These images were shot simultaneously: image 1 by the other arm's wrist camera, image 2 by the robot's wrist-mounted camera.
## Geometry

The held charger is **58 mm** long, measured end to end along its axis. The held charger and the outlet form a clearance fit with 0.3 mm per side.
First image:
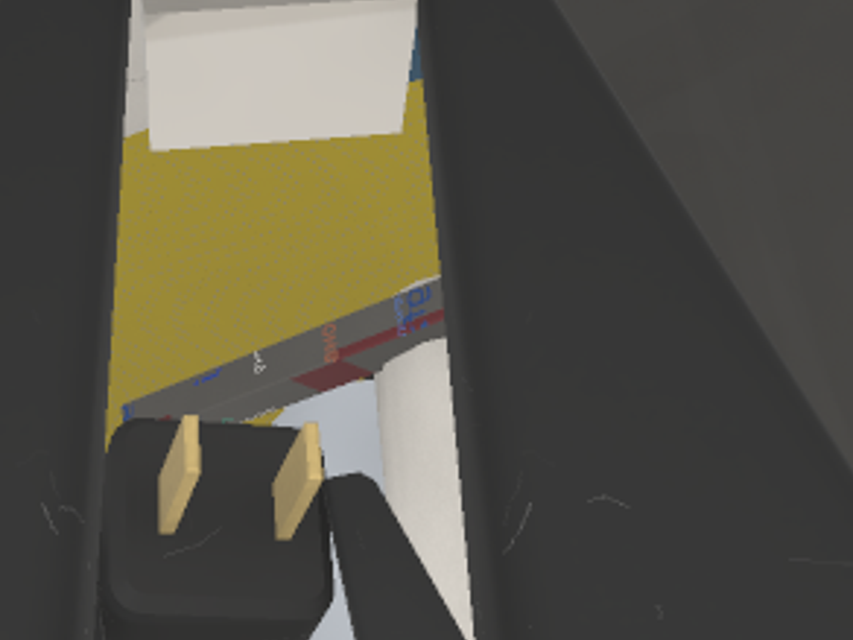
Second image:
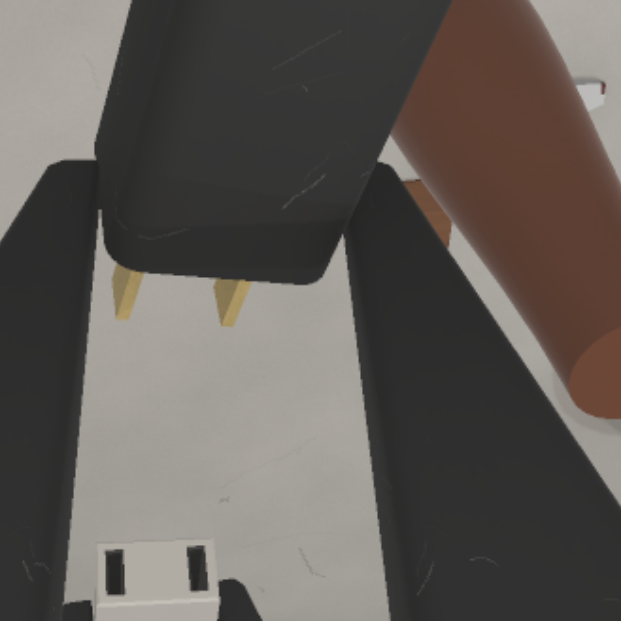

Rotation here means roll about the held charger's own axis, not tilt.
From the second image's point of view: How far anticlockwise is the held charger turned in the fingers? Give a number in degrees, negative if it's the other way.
8
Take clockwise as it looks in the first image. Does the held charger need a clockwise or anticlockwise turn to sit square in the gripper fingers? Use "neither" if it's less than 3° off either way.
anticlockwise
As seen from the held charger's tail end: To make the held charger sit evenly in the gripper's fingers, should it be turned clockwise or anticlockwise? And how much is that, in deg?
clockwise, 8°
